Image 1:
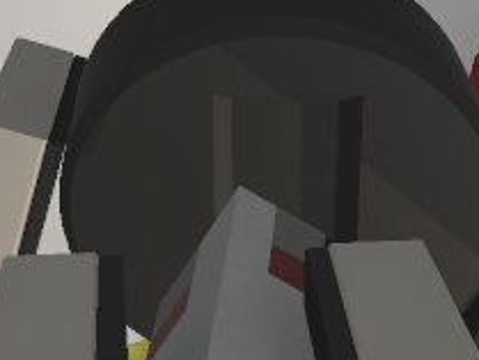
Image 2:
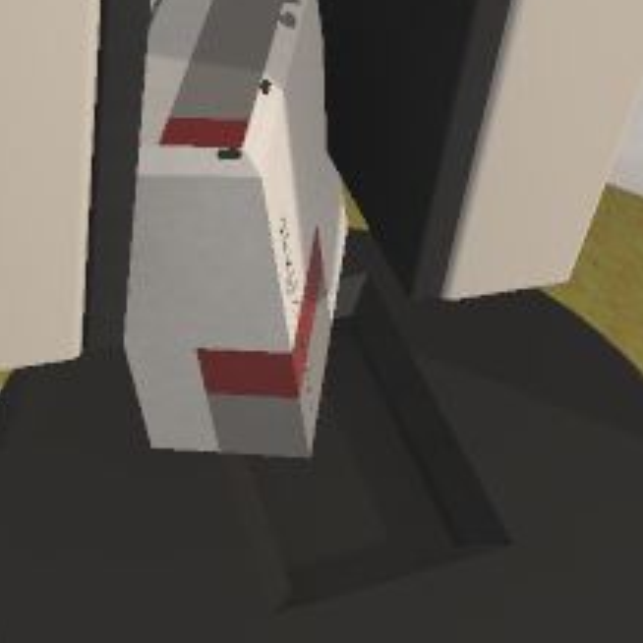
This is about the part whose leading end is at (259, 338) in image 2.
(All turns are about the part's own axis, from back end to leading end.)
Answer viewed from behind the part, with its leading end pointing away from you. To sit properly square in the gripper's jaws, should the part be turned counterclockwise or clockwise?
Counterclockwise
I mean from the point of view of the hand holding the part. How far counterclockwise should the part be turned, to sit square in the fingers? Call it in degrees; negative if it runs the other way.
+28
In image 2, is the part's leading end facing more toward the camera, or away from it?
Away
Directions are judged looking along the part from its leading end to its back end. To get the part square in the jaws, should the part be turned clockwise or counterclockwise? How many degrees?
Clockwise, 28°
